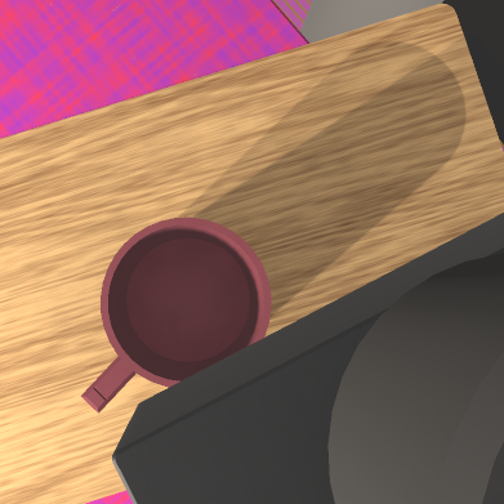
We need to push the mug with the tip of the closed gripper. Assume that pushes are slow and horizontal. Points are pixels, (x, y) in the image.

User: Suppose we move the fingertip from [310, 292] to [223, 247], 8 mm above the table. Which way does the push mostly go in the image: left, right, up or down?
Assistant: left

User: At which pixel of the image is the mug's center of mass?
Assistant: [179, 309]

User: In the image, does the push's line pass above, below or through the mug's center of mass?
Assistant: Above it

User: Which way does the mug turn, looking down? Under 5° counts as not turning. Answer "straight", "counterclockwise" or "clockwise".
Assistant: counterclockwise
